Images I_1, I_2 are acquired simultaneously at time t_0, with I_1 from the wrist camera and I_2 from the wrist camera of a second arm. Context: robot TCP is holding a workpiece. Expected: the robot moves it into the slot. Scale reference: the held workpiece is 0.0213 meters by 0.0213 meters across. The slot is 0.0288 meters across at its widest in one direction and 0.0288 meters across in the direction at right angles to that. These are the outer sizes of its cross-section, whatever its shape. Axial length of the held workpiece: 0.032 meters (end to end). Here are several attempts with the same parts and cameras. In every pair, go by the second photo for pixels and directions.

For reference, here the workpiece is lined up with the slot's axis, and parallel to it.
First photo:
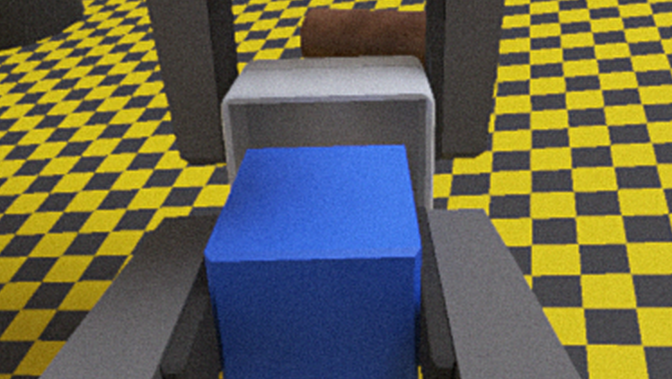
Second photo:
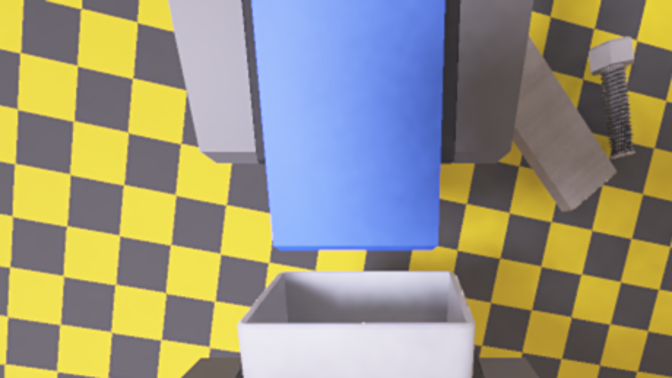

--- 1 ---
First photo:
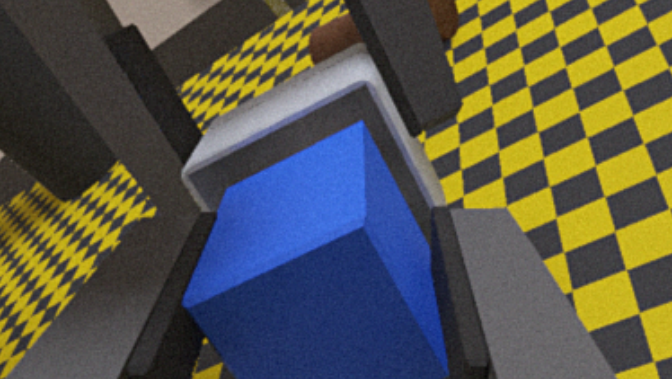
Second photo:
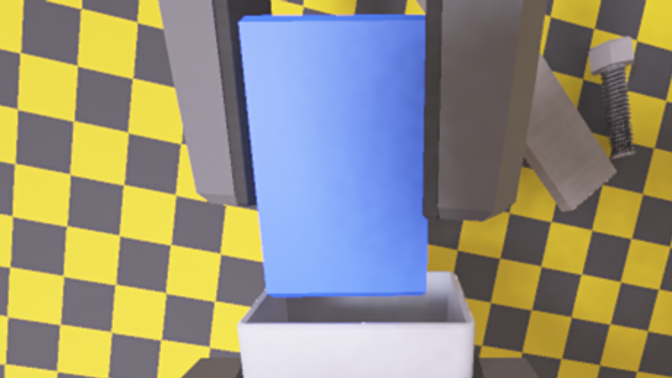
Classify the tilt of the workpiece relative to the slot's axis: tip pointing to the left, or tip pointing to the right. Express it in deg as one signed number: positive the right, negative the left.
0

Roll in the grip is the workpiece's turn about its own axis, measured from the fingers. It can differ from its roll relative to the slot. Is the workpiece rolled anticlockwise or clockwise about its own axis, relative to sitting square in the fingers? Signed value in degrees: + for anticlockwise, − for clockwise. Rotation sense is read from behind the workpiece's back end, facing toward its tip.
+26

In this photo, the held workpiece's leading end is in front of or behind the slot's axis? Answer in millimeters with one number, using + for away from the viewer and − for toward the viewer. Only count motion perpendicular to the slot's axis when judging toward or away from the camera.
-0.1

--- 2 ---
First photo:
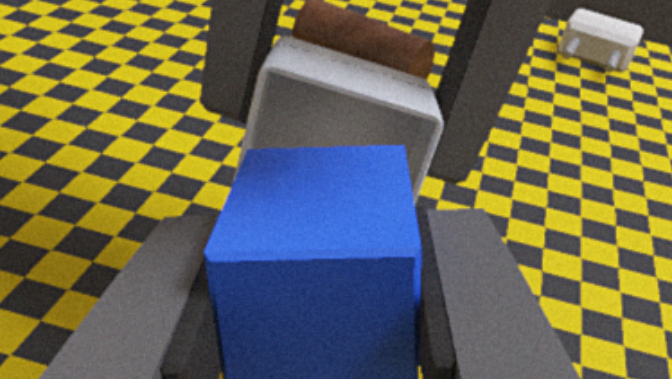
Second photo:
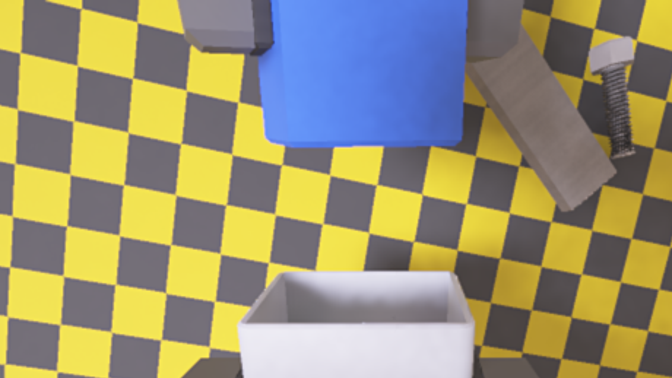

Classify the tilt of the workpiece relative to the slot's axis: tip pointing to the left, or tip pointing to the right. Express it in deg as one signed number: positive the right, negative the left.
0

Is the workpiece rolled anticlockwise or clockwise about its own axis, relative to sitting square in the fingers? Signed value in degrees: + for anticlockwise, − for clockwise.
0

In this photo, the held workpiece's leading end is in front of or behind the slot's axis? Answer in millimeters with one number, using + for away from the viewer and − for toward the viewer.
-2.2
